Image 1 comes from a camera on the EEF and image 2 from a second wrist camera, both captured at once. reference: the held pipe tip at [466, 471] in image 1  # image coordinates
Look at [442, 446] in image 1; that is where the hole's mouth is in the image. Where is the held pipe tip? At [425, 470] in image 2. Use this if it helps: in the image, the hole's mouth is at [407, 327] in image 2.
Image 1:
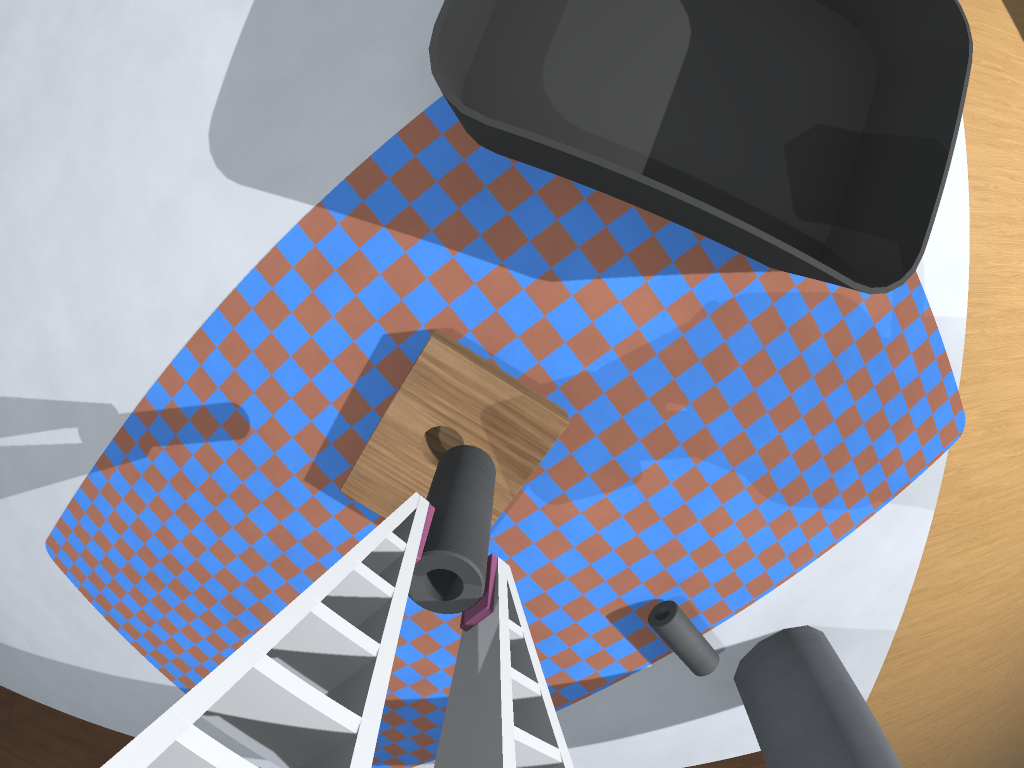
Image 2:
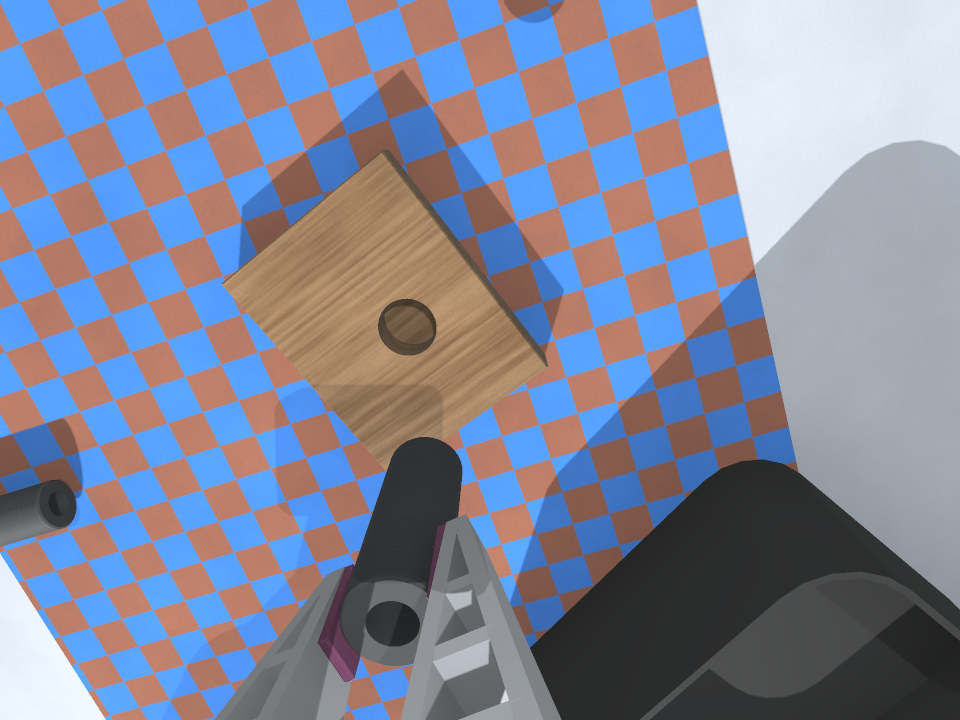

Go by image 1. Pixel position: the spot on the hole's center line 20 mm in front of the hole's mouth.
[436, 464]
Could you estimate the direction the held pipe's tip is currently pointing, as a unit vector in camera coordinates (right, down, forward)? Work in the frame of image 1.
[0.02, -0.29, 0.96]
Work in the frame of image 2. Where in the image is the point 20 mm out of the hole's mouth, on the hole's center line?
[399, 342]
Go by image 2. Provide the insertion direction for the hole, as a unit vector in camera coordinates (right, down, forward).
[0.02, -0.30, 0.95]
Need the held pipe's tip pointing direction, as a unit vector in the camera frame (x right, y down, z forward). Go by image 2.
[0.02, -0.30, 0.95]
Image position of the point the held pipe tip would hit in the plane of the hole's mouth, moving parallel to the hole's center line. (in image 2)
[443, 389]
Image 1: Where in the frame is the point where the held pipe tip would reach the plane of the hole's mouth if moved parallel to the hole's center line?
[480, 407]
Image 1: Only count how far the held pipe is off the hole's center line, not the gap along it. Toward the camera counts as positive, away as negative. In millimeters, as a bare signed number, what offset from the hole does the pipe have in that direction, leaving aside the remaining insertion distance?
25.0
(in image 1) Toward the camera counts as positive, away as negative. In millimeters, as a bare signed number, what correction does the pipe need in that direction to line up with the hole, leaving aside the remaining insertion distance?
-25.0
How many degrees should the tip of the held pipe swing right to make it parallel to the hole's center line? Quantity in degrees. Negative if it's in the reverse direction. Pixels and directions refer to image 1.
0.0
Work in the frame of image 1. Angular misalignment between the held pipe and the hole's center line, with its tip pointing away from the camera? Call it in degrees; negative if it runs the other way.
0.0
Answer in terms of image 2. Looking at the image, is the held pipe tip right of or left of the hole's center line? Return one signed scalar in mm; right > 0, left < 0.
20.3
